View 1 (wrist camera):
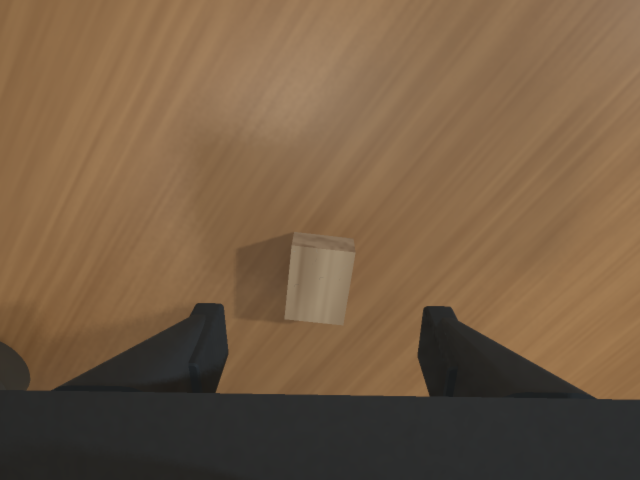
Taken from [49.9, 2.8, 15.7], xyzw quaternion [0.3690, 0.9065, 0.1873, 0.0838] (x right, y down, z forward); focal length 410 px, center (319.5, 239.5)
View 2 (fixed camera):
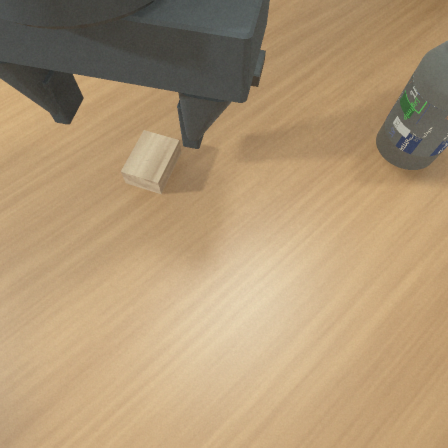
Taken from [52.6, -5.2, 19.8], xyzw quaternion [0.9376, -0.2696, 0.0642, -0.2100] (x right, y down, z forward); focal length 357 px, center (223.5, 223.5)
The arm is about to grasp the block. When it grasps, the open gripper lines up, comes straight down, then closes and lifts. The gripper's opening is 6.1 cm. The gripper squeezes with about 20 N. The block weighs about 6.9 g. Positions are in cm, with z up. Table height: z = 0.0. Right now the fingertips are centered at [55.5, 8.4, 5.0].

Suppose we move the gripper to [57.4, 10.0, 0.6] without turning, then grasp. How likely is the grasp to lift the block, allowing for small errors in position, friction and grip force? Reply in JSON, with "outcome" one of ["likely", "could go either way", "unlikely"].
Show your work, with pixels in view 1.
Open fingertips: [248, 317] and [387, 319]
Their height above the table: 0.6 cm
Way in: clear.
The fingers overlap it by 0.7 cm from their tips.
Width at the pads: 2.4 cm
Once gripped, the pads press on it head-on.
Weight: about 6.9 g
Center of mass: [318, 278], 1.5 cm horizontally from the middle of where it's gripped
The pads can hold that.
Answer: {"outcome": "likely"}

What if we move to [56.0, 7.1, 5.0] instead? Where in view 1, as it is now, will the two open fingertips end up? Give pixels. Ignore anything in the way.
[183, 315] and [379, 318]

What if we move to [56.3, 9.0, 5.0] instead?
[225, 356] and [412, 358]

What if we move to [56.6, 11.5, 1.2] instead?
[284, 334] and [426, 336]

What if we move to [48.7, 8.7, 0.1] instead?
[376, 154] and [537, 156]
